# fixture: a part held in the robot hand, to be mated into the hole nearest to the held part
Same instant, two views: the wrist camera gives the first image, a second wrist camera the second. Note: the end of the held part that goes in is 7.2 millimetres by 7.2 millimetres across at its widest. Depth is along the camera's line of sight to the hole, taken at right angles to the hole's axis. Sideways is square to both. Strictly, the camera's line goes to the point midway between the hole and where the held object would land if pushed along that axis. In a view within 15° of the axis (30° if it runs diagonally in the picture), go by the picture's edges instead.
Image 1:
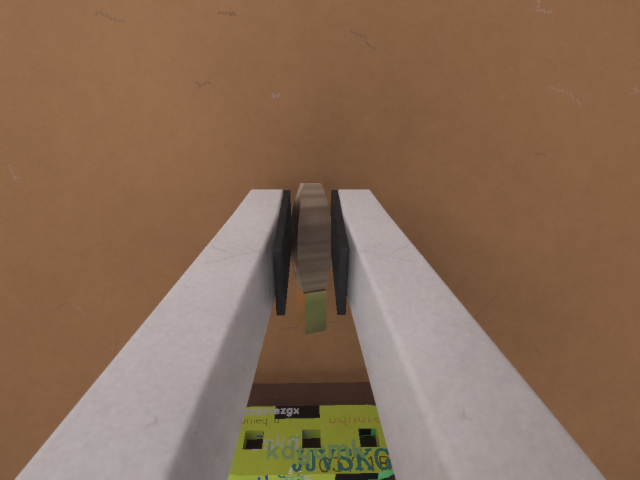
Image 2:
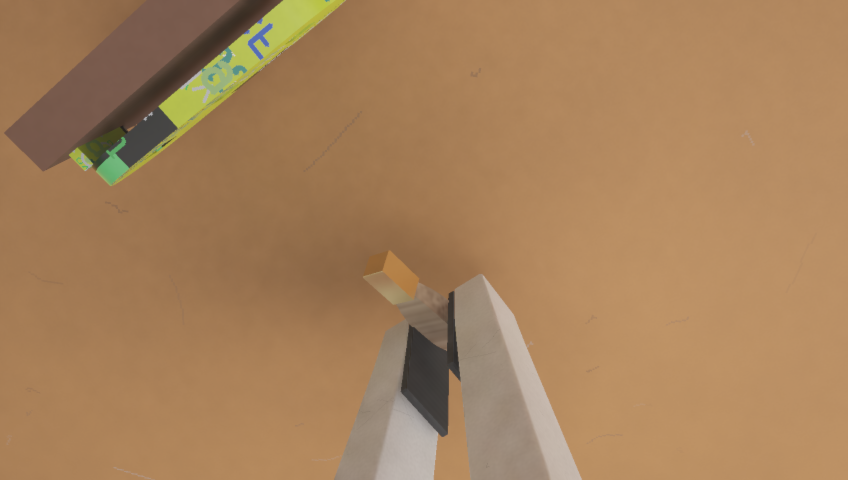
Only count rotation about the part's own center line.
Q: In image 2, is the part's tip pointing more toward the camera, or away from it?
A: Toward
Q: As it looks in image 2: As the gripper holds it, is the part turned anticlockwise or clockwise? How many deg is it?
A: 23° clockwise
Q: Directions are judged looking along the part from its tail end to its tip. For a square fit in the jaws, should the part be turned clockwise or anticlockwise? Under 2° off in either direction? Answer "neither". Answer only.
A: Clockwise
